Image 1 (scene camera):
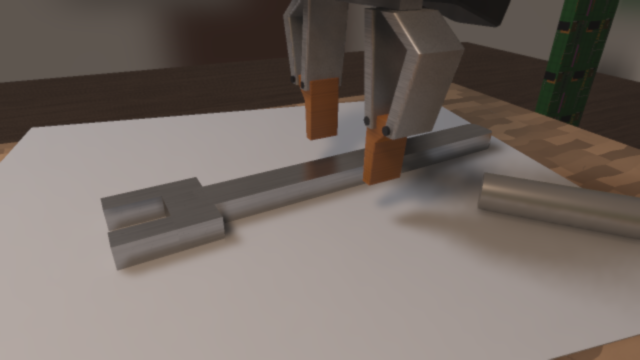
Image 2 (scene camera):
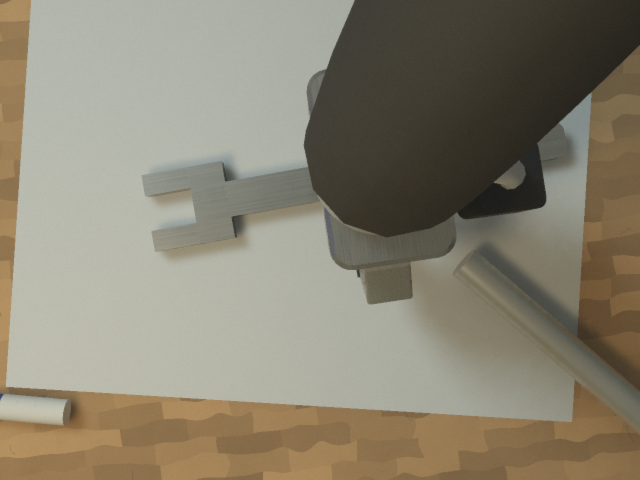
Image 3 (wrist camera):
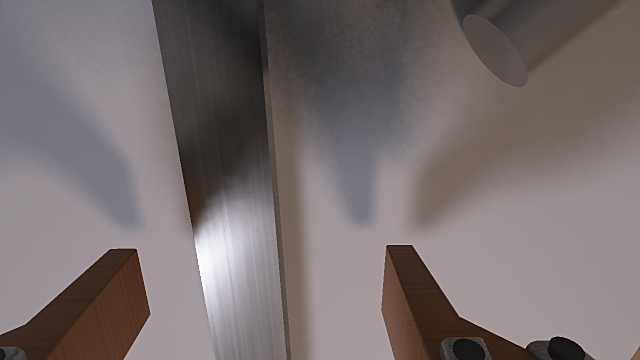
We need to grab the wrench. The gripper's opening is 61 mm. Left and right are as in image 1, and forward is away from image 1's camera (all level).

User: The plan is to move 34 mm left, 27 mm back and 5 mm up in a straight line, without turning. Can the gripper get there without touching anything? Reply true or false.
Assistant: true
